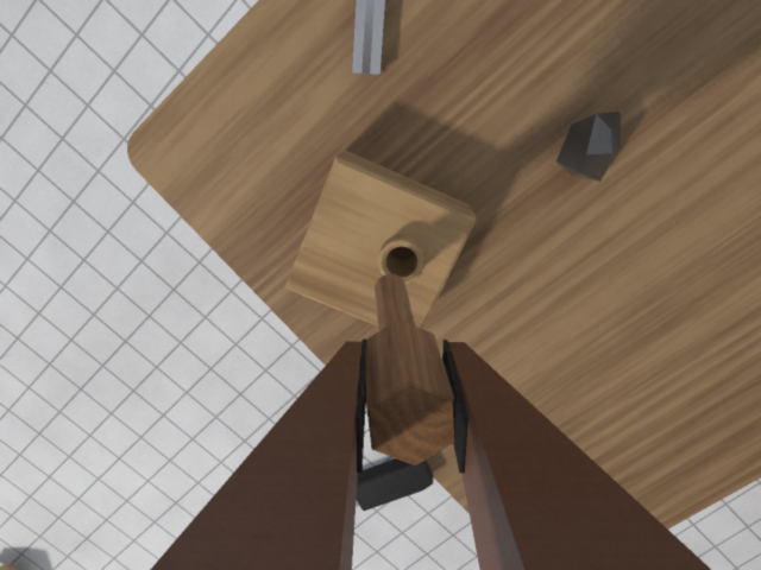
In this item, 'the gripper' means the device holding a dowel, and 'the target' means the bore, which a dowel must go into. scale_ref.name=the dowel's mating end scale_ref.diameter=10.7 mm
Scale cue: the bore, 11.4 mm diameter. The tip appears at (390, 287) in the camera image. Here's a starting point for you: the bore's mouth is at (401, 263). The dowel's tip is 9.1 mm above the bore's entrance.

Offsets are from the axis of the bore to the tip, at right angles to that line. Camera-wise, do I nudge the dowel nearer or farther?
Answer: nearer
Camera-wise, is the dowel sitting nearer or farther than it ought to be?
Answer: farther
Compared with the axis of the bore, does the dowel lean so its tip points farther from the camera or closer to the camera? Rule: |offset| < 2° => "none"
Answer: none
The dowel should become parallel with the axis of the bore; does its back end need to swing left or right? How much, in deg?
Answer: left, 5°
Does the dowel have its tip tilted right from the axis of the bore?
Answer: no
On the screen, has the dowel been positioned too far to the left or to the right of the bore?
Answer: It has been positioned too far to the left.
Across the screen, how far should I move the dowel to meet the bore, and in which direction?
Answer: 3.2 mm to the right
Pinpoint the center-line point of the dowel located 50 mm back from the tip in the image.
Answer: (401, 355)
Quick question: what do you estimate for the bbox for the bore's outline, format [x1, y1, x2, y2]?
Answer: [385, 247, 417, 278]
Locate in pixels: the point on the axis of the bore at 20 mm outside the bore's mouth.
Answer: (400, 280)
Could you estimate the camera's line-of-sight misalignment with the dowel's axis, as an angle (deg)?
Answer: 20°
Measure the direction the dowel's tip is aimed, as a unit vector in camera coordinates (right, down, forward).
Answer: [-0.04, -0.34, 0.94]
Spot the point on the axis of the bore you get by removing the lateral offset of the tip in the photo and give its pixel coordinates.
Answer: (401, 270)
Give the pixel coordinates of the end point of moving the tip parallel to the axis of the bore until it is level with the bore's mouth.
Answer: (391, 279)
